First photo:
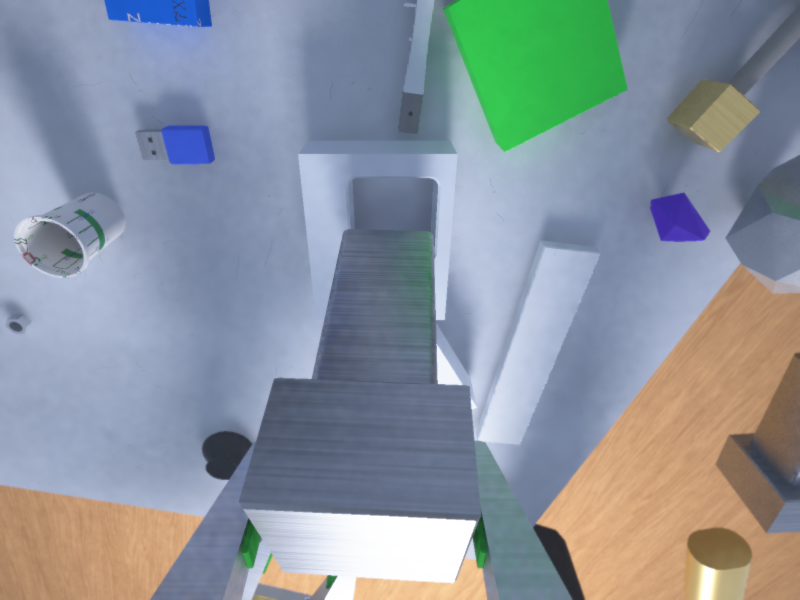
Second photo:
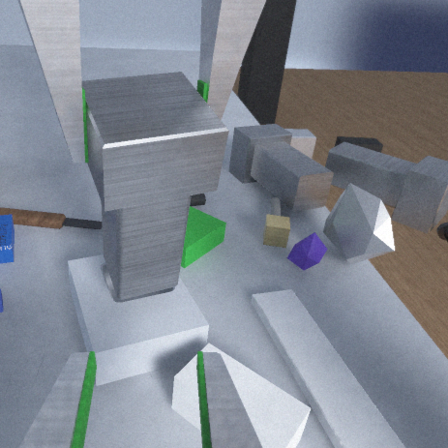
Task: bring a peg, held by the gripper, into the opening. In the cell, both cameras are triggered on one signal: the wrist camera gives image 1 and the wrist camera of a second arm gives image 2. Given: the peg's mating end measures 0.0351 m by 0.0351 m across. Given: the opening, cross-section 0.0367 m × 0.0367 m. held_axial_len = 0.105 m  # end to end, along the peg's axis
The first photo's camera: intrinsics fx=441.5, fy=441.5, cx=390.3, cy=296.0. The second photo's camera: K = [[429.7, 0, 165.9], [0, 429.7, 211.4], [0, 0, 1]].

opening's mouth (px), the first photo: (393, 221)
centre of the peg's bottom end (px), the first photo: (388, 265)
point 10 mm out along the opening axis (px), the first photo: (393, 231)
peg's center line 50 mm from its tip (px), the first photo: (379, 364)
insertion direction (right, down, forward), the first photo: [0.00, -0.52, 0.85]
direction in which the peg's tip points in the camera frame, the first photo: [0.05, -0.70, 0.71]
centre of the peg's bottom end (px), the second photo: (140, 268)
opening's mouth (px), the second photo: (136, 276)
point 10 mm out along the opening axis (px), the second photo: (136, 263)
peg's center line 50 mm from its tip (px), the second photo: (143, 204)
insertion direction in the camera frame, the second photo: [-0.04, 0.86, 0.51]
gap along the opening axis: 15.9 mm
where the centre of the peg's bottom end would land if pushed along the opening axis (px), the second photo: (139, 290)
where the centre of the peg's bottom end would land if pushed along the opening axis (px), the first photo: (388, 248)
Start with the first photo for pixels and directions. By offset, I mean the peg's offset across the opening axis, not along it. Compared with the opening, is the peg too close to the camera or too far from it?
Too far
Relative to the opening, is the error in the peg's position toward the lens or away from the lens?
Away from the lens
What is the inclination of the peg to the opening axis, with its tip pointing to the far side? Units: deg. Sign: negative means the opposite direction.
-13
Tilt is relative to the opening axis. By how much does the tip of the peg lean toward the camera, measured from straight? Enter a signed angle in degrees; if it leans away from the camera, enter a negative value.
13°
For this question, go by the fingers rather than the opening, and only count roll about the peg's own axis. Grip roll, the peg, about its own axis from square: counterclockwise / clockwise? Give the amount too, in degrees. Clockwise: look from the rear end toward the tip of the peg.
0°
